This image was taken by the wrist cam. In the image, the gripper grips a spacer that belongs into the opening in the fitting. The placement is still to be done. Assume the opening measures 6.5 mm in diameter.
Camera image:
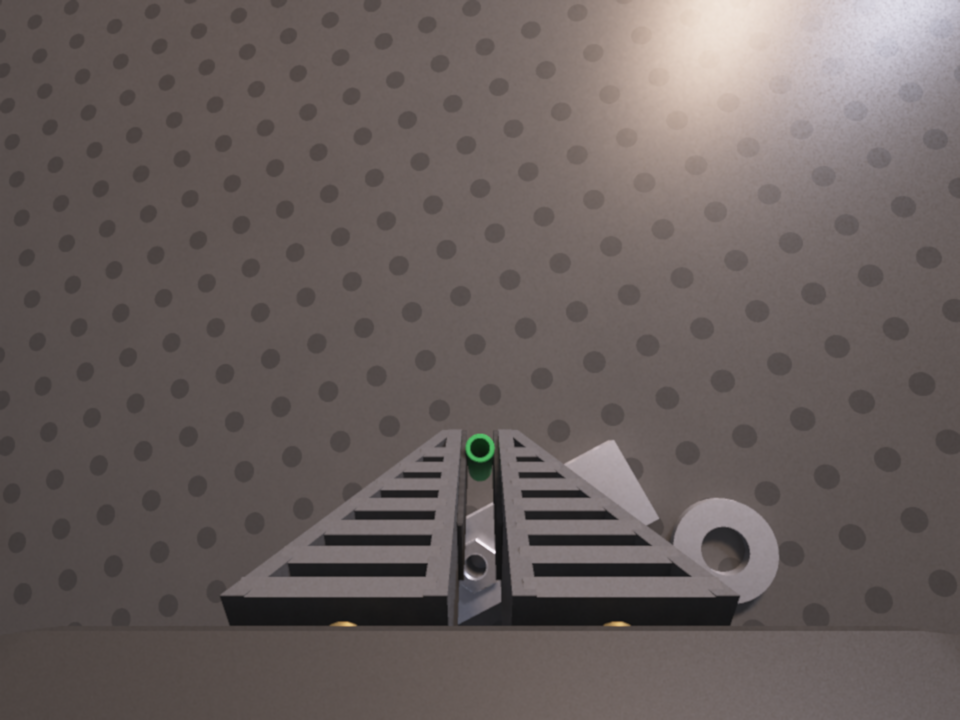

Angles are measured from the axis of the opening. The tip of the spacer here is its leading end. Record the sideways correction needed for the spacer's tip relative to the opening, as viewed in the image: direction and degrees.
Right, 7.4°

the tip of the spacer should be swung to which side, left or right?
right

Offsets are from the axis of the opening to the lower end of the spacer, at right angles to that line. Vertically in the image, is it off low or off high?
High

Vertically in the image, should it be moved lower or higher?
Lower

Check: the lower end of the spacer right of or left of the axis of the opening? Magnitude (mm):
3 mm right

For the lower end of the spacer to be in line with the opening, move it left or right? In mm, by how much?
3 mm left

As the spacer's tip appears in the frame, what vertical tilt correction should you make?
Tip tilted up

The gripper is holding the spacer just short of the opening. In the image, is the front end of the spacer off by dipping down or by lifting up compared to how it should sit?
down

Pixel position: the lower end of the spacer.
[479, 469]

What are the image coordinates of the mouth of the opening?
[475, 566]

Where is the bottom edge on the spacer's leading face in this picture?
[479, 481]

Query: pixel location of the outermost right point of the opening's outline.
[486, 566]

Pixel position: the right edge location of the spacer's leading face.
[491, 470]

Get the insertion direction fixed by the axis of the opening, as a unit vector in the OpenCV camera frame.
[0.13, 0.16, 0.98]

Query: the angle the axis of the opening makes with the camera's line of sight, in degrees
14.9

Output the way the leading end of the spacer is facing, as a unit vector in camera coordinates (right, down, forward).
[0.00, 0.36, 0.93]

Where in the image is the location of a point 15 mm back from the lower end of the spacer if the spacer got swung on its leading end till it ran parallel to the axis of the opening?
[471, 472]

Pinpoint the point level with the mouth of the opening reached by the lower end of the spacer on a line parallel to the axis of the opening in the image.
[486, 467]
